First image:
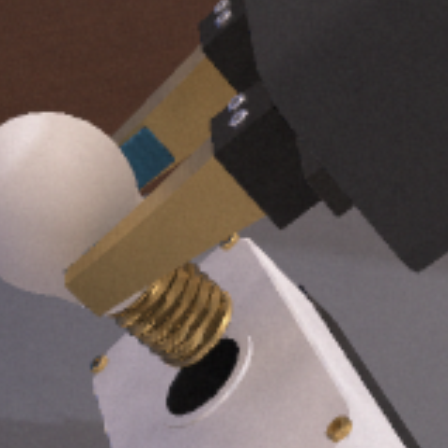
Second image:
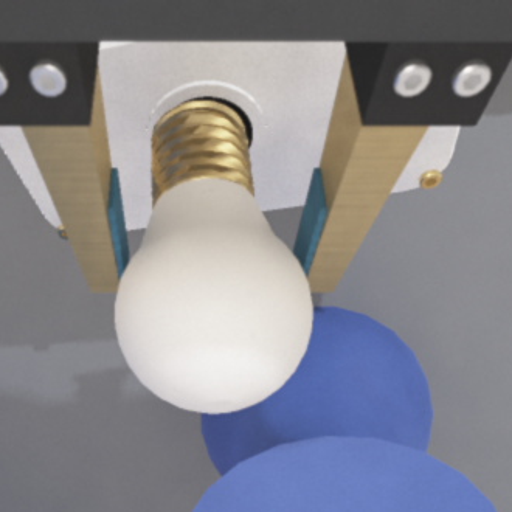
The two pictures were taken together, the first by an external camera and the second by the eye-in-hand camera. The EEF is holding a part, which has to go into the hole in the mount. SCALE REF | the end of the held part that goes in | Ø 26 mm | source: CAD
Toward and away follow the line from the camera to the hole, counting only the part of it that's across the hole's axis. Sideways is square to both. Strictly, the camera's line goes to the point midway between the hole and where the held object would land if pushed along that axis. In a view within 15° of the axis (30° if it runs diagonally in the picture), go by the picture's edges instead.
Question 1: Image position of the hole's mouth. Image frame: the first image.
[201, 376]
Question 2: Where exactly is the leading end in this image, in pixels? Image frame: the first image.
[200, 331]
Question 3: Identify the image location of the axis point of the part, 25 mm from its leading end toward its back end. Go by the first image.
[134, 275]
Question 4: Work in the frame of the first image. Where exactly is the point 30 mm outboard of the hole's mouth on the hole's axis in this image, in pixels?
[126, 307]
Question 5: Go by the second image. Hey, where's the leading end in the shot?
[198, 138]
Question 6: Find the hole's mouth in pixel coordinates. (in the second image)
[206, 137]
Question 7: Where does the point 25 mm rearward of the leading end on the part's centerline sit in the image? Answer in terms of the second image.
[204, 213]
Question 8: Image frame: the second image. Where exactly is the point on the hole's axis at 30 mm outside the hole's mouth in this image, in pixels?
[208, 218]
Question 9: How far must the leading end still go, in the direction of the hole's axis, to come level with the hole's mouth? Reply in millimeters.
10.0 mm
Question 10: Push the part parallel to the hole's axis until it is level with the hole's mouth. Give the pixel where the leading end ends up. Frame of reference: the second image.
[197, 112]
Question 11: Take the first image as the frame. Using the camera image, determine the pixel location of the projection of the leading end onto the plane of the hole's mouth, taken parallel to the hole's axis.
[224, 354]
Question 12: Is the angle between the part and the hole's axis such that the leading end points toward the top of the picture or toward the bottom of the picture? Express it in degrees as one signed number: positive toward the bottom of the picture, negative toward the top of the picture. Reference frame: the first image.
-2.9
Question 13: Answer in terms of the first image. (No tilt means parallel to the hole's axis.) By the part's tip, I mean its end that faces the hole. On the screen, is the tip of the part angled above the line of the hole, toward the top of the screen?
Yes
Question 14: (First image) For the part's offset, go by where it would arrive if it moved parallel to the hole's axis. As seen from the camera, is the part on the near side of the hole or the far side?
near
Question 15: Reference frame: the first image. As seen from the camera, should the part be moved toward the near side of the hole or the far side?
far
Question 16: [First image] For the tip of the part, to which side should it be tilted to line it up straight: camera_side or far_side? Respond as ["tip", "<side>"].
["tip", "camera_side"]
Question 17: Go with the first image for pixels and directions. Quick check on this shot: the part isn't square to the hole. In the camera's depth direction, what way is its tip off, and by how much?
Away from the camera, 2.0°
